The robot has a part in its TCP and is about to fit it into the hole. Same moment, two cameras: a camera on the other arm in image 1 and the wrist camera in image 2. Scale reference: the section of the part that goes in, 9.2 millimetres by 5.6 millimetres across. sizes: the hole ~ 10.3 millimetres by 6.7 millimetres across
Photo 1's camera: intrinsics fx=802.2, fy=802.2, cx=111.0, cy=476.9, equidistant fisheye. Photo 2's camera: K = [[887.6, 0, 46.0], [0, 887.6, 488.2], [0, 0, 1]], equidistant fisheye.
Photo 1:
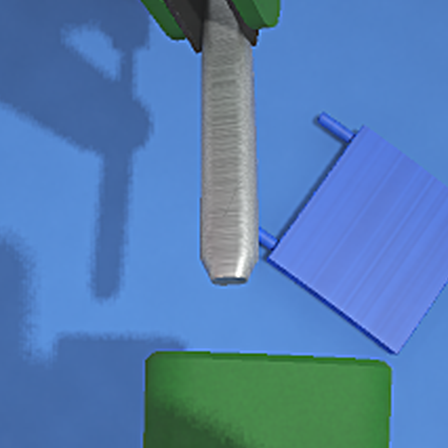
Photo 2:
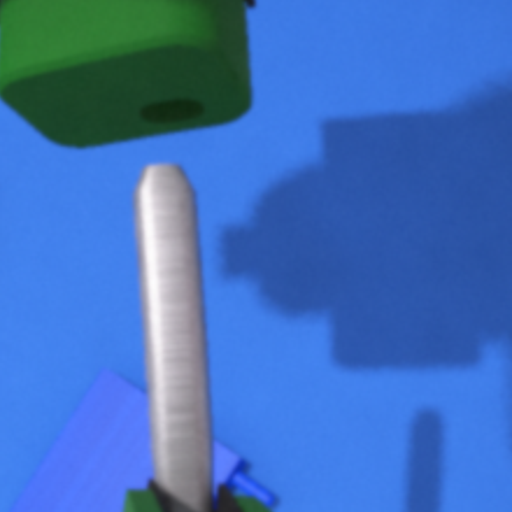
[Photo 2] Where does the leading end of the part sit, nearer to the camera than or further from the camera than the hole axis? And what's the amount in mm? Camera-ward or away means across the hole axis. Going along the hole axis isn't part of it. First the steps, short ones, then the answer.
Photo 2: leading end at (161, 166), hole at (172, 111)
Photo 1: leading end at (229, 281), hole at (224, 359)
Let g be the gap along the axis, d the offset away from photo 2's camera, and s the offset to the right in photo 2
s ≈ -1.7 mm
In photo 2 it looks 8.1 mm out along the axis: 0.87 g + 0.49 d = 8.1
In photo 1 it looks 11.9 mm out along the axis: 1.0 g - 0.05 d - 0.01 s = 11.9
Solving: g = 11.7 mm, d = -4.2 mm
=> Nearer, 4.2 mm
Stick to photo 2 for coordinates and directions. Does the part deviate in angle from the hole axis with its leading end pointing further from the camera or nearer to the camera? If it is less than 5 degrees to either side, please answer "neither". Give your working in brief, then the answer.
If it were straight, the part would be seen about 64° from end-on
It's seen about 78° from end-on
Its rear end leans 78 - 64 = 14° further from the camera, so its leading end points nearer to the camera
=> Nearer
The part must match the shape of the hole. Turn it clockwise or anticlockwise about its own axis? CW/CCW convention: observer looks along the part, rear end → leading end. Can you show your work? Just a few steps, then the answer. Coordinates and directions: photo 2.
Across its leading end, its midline runs from (142, 168) to (180, 165)
Matched to the hole, that would run from (144, 169) to (179, 164)
So it's rolled about 19° clockwise
=> Anticlockwise
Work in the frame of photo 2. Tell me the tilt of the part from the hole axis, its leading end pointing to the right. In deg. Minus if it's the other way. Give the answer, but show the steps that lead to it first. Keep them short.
Leading end at (161, 166)
30 mm back along its center line: (177, 373)
If it were straight, that would be at (161, 368)
The difference has a component of 16.1 px to the right
At about 7.2 px/mm, that's 16.1 / 7.2 = 2.2 mm
Its rear end leans asin(2.2 / 30) = 4° that way, so its leading end points to the left
=> -4
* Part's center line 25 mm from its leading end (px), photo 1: (228, 141)
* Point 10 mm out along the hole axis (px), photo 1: (226, 295)
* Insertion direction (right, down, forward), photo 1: [-0.02, 0.99, 0.10]
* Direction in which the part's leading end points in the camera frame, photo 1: [-0.05, 0.99, -0.15]
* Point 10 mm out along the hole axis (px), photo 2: (173, 169)
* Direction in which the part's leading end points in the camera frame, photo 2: [-0.07, -0.99, -0.14]
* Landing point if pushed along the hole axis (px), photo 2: (160, 97)
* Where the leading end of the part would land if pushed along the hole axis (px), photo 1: (227, 357)
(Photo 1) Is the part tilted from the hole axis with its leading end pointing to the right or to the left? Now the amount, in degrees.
Right, 1 degree
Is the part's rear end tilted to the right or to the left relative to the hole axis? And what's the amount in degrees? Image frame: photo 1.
Left, 1 degree
